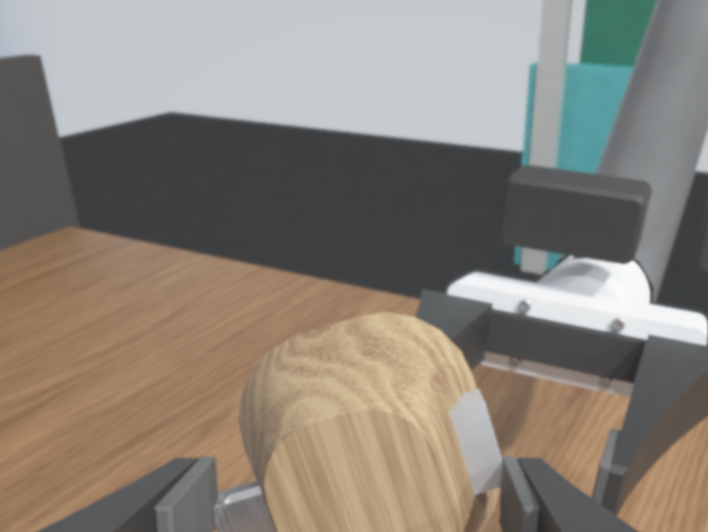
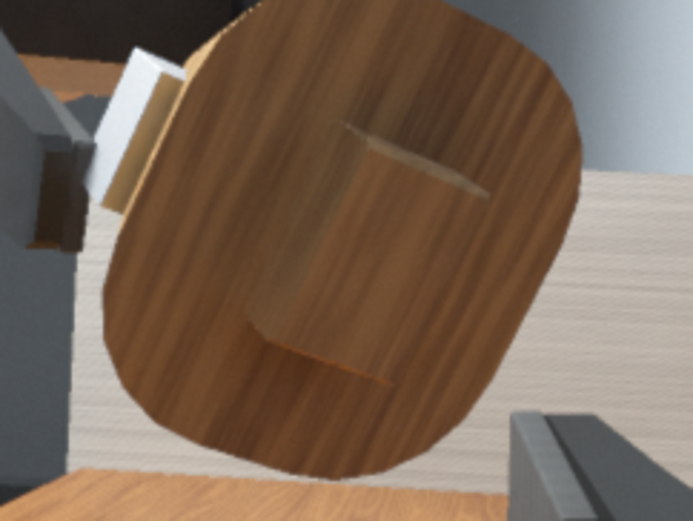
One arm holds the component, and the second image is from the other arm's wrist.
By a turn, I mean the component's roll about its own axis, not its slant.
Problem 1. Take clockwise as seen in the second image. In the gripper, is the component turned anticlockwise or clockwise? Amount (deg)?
clockwise, 17.4 degrees

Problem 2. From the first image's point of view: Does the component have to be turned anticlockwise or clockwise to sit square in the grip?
clockwise

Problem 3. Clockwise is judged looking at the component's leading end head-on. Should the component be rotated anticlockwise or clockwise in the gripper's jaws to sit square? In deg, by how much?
anticlockwise, 17.4 degrees

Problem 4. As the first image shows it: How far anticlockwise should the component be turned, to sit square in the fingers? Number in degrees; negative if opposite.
-17.4
